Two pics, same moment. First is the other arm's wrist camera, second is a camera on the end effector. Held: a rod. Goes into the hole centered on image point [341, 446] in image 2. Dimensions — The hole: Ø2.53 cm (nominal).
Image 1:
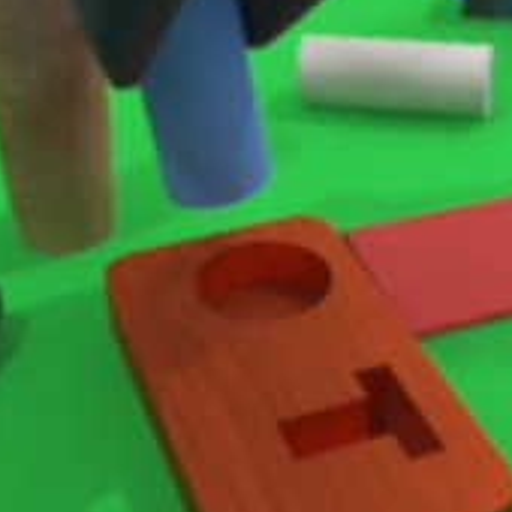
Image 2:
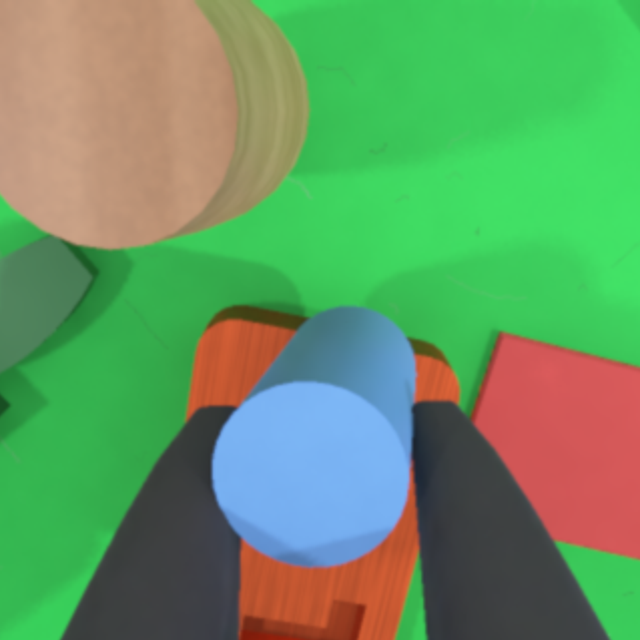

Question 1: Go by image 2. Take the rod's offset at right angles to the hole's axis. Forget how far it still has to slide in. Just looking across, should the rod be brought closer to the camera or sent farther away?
farther away

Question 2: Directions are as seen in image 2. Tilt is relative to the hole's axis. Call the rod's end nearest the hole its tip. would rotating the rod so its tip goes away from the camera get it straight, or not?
no

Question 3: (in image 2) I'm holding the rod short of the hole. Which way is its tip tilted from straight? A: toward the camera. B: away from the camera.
B

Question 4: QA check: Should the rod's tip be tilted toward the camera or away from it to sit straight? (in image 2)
The tip should be tilted 4° toward the camera.

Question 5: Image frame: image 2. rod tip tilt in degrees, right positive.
7

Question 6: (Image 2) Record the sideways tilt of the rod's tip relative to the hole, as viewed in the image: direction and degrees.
Right, 7°

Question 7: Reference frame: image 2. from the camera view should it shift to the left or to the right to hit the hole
to the left
